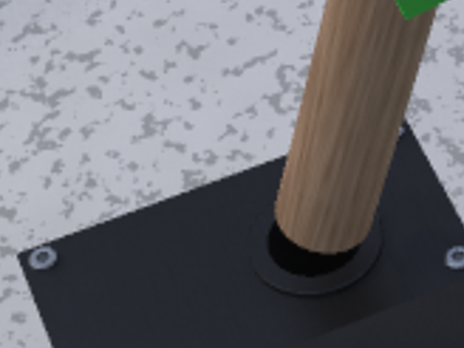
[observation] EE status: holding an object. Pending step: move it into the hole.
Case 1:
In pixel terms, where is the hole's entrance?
(314, 238)
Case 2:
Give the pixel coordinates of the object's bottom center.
(323, 214)
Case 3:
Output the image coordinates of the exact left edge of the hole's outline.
(267, 248)
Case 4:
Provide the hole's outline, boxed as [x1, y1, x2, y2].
[267, 200, 362, 276]
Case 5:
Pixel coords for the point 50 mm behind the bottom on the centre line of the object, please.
(360, 82)
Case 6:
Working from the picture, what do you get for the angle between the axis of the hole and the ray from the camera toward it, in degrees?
37.1°
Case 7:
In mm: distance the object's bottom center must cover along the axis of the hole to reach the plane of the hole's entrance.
15.9 mm
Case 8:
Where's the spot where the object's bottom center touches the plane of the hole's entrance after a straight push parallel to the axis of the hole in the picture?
(331, 252)
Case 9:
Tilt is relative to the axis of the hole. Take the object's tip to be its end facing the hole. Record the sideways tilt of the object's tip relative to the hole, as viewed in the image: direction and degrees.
Left, 16.1°
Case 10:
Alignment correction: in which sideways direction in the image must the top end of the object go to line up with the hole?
Left
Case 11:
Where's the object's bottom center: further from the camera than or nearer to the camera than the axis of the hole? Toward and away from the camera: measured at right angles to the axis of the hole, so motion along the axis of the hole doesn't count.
nearer
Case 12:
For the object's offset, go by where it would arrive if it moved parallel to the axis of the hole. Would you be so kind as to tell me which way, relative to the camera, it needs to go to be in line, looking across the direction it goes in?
Away from the camera
